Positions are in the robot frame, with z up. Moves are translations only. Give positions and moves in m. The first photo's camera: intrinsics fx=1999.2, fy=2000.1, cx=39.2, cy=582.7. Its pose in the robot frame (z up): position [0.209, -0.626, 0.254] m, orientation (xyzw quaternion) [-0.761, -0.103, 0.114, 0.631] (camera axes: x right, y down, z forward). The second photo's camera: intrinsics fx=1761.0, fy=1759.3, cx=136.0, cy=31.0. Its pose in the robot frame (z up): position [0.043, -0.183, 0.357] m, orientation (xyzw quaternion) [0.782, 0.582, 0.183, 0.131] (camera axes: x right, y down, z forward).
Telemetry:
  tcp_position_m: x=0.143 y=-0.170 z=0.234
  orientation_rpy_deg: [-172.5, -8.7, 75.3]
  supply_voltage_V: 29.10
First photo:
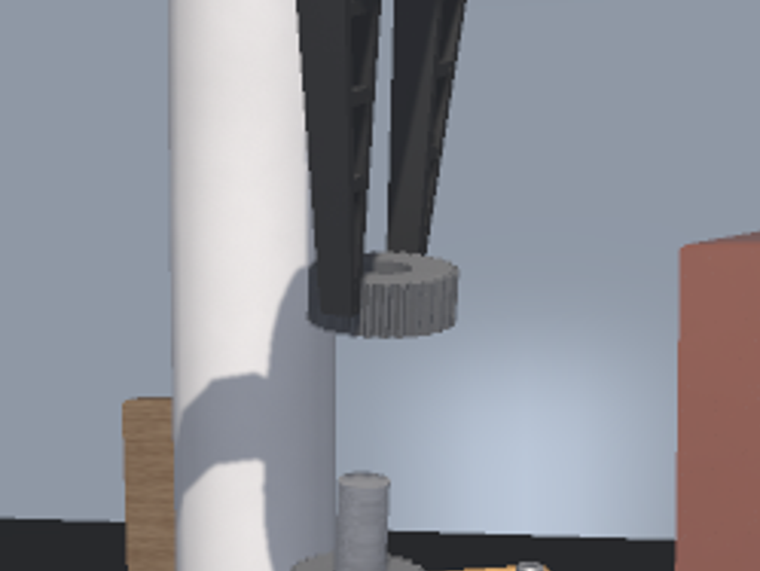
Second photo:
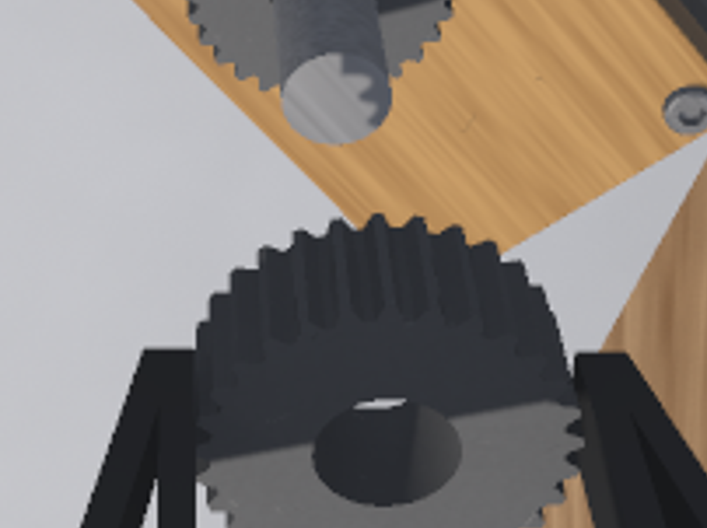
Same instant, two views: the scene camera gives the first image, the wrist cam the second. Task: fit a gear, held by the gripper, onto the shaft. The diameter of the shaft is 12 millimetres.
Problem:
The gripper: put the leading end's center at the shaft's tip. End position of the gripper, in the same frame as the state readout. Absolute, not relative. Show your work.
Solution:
Now at x=0.143 y=-0.170 z=0.234
Move by x=-0.005 y=0.007 z=-0.037
x: 0.143 - 0.005 = 0.138
y: -0.170 + 0.007 = -0.163
z: 0.234 - 0.037 = 0.197
Answer: x=0.138 y=-0.163 z=0.197
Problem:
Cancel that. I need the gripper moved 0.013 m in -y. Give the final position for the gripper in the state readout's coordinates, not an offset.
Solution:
x=0.143 y=-0.183 z=0.234
